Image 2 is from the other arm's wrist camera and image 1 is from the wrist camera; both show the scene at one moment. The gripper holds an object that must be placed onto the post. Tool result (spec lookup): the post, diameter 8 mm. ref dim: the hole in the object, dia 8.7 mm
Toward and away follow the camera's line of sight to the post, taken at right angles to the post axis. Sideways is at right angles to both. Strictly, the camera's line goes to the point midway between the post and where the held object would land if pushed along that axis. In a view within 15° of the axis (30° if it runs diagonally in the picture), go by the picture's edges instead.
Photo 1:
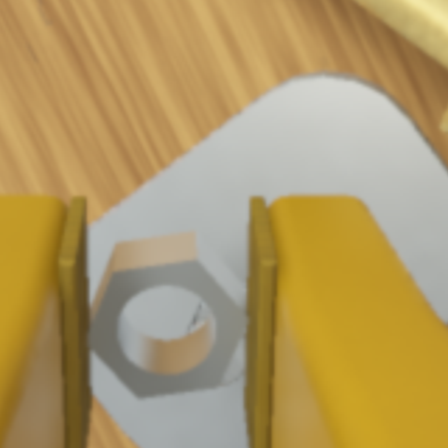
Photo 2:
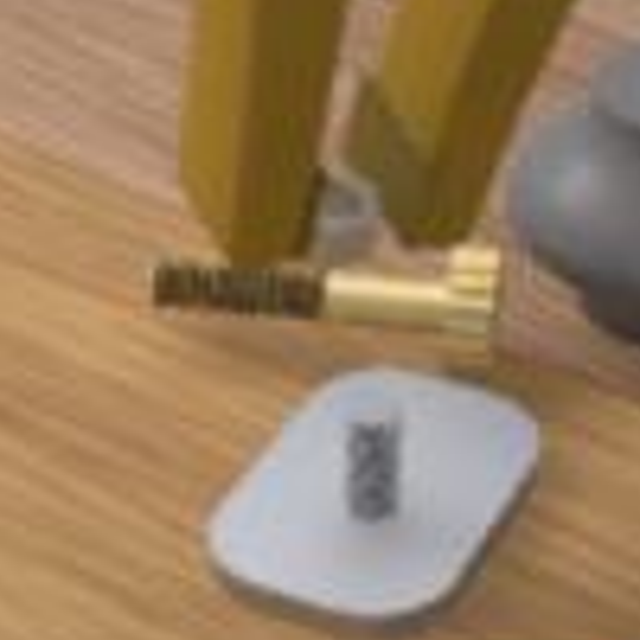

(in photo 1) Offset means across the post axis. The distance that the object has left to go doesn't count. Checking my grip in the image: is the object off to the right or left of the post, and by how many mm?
Left, 7 mm

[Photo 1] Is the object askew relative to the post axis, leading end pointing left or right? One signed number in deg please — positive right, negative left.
-12

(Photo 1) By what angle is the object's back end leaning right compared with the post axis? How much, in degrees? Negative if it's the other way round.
12

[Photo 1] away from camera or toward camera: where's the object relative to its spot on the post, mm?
toward camera, 10 mm
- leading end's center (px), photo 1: (166, 297)
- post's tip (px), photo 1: (213, 354)
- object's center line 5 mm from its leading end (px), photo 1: (166, 321)
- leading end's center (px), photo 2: (319, 239)
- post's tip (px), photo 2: (372, 408)
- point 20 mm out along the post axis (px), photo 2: (374, 283)
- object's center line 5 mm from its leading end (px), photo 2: (327, 209)
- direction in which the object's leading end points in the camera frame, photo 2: [-0.23, 0.72, 0.66]
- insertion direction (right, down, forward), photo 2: [-0.01, 0.78, 0.63]
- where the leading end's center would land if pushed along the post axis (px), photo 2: (320, 363)
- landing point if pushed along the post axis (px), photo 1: (198, 246)

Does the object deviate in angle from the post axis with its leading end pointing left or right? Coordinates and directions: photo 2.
left

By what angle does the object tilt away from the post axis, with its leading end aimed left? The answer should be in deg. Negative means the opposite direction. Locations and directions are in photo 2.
13

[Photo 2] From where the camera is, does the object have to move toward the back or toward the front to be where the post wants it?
front

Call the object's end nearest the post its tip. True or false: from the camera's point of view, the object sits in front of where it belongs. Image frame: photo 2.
False
